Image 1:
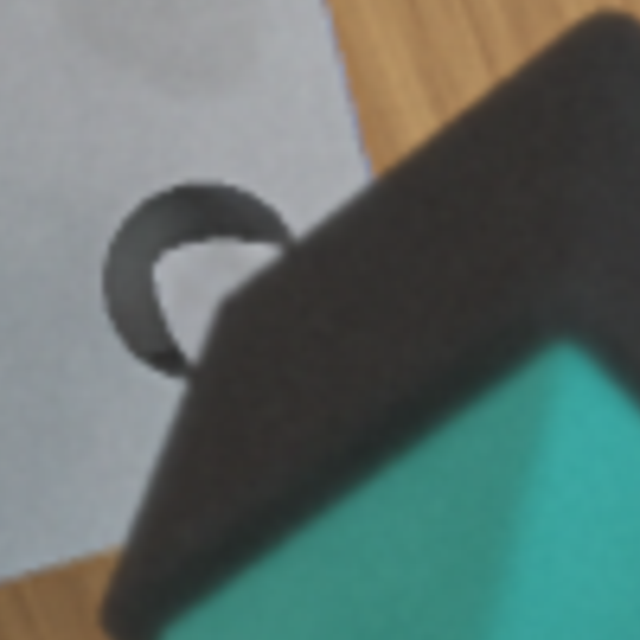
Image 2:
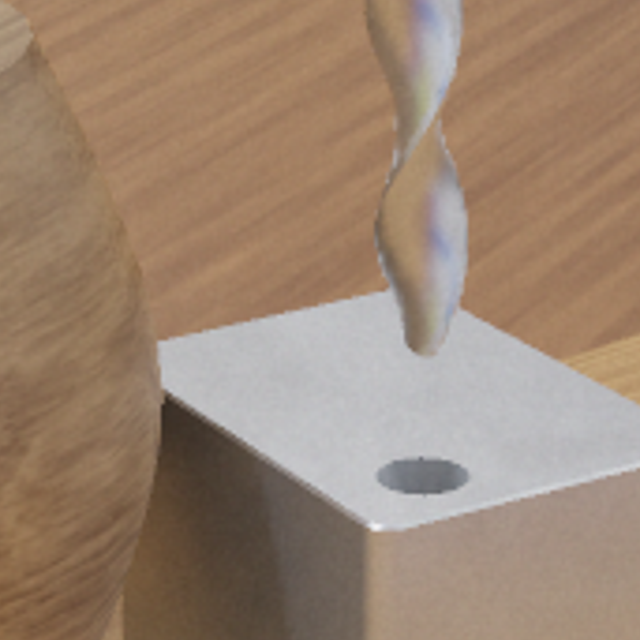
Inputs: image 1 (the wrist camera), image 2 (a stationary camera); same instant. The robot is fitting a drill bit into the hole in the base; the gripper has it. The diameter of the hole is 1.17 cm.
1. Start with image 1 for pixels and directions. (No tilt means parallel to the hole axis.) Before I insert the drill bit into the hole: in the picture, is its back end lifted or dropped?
Dropped
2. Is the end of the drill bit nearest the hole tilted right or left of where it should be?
left
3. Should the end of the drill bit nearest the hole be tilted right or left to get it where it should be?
right
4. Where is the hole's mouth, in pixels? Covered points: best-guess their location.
[205, 282]
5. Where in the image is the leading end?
[260, 294]
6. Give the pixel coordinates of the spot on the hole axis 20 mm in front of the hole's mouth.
[265, 295]
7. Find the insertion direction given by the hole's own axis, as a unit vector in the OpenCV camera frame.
[-0.33, -0.06, 0.94]
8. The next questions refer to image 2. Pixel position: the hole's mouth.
[422, 476]
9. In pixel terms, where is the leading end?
[424, 336]
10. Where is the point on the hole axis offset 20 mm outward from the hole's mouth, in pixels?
[424, 326]
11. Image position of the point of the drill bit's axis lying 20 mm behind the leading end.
[419, 186]
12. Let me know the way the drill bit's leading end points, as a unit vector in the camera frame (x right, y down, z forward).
[0.08, 0.86, 0.50]
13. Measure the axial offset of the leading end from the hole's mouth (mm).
18.6
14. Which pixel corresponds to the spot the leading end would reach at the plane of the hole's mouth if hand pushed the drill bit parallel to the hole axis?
[422, 475]
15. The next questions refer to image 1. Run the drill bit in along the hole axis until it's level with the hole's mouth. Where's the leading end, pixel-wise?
[205, 282]
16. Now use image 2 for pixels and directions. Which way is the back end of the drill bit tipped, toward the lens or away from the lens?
Toward the lens
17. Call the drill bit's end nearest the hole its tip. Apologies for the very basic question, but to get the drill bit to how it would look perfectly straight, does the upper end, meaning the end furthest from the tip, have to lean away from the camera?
Yes
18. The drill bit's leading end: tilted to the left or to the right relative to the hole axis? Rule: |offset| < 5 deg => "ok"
ok
